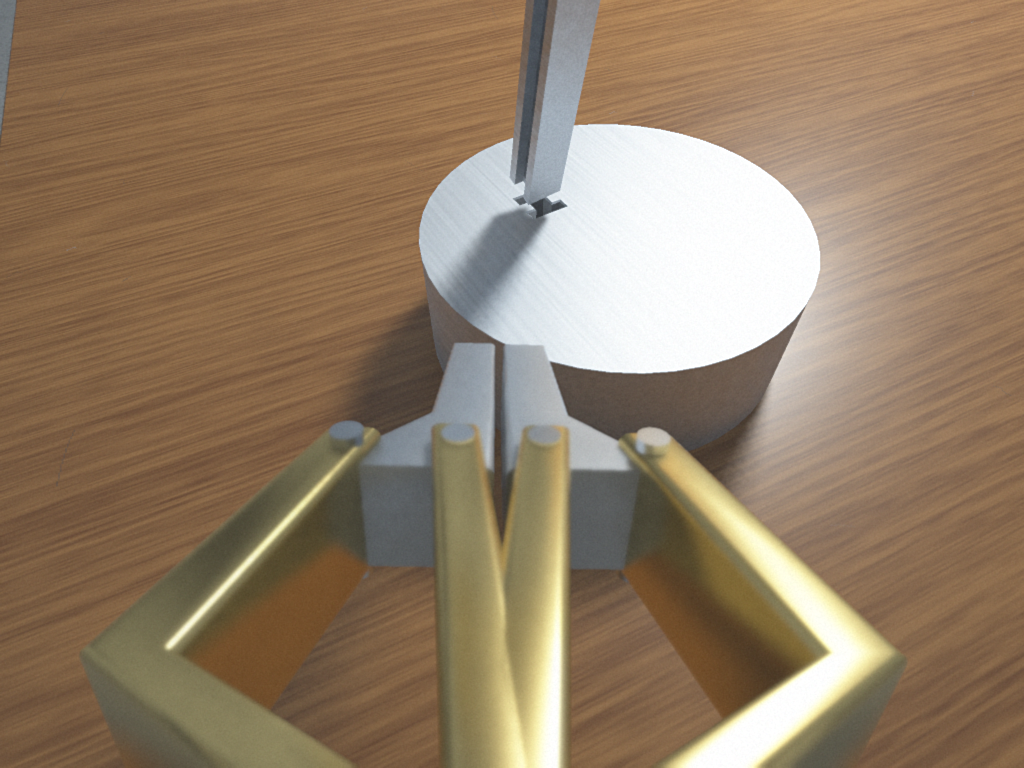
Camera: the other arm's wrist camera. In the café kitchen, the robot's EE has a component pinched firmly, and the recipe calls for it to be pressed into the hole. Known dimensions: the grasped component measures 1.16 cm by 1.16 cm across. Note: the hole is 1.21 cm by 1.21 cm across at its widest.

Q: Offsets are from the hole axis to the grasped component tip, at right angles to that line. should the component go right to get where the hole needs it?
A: yes

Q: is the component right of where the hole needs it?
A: no

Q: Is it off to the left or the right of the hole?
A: left

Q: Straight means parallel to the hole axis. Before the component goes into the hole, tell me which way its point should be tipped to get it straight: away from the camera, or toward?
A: Toward

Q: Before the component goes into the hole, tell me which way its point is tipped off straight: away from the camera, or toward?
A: Away

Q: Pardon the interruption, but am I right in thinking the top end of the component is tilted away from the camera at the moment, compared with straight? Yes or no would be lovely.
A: No

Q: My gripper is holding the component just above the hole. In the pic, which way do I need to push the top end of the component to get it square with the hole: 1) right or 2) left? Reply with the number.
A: 2

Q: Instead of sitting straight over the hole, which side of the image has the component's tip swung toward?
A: Left

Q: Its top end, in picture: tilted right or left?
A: right
